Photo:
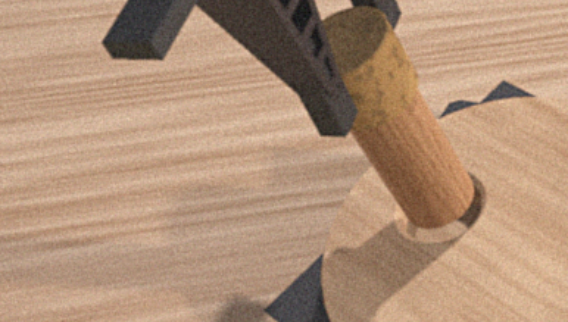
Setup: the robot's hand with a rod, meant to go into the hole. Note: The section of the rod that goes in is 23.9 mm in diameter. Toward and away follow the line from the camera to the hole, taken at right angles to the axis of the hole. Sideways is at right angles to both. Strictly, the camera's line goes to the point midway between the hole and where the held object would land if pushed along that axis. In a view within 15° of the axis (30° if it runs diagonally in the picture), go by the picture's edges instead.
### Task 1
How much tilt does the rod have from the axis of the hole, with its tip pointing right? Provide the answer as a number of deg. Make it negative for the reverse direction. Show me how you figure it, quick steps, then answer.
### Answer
Tip at (439, 199)
50 mm back along its center line: (375, 95)
If it were straight, that would be at (389, 93)
The difference has a component of 14.4 px left
At about 3.44 px/mm, that's 14.4 / 3.44 = 4.2 mm
Its tail end leans asin(4.2 / 50) = 5° that way, so its tip points right
Answer: 5
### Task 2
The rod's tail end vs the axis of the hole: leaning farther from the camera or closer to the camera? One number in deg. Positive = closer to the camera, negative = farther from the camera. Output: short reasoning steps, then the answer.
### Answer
If it were straight, the rod would be seen about 43° from end-on
It's seen about 45° from end-on
Its tail end leans 45 - 43 = 2° farther from the camera, so its tip points closer to the camera
Answer: -2
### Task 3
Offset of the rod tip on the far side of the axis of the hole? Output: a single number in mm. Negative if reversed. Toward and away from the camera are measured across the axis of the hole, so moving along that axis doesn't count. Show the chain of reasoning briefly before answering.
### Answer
Tip at (439, 199), hole at (440, 205)
Gap along the axis ≈ 7.4 mm
Pushed straight in, it lands at (445, 213)
Its miss has a component of 9.0 px closer to the camera
Scale that way ≈ 2.27 px/mm
Offset = 9.0 / 2.27 = 4.0 mm
Answer: -4.0
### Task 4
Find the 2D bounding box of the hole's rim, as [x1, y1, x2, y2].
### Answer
[400, 173, 480, 239]
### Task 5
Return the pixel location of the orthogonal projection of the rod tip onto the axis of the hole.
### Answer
(433, 191)
